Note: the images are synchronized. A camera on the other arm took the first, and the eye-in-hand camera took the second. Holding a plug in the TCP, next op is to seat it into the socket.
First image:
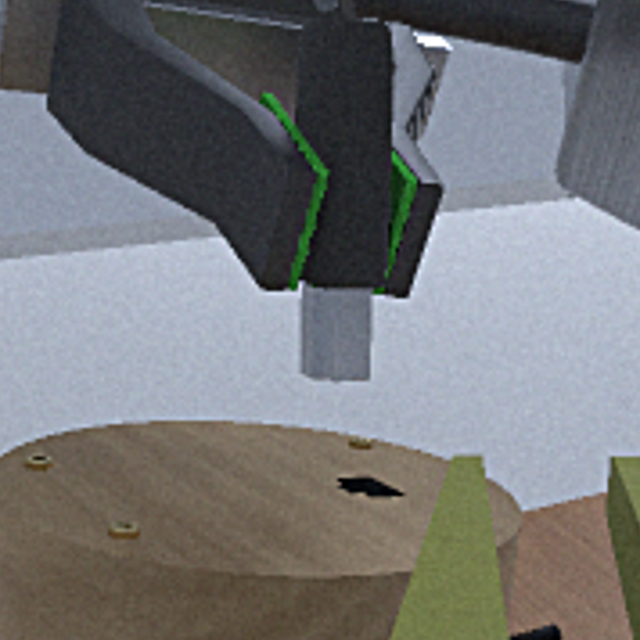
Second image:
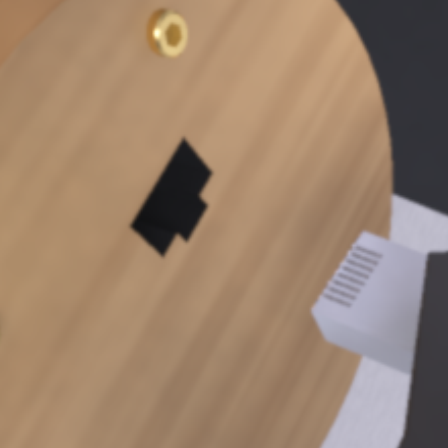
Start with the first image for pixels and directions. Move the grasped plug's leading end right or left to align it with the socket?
right
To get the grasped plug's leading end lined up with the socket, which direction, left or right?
right
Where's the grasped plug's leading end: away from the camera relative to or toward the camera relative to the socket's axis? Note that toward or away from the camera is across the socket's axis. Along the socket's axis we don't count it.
toward
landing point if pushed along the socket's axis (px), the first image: (326, 490)
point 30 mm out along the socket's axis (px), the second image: (401, 271)
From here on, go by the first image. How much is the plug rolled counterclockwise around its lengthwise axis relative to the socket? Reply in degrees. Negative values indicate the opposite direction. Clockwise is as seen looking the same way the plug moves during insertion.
-8
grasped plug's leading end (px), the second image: (342, 285)
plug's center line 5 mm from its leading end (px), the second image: (379, 300)
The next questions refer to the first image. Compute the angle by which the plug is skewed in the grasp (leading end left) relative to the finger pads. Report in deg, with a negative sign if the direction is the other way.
-4
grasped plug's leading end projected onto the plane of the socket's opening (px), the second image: (207, 240)
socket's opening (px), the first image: (370, 487)
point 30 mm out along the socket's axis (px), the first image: (388, 312)
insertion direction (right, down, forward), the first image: [-0.09, 0.97, 0.24]
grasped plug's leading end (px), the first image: (336, 374)
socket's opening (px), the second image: (173, 198)
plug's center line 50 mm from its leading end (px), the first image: (345, 56)
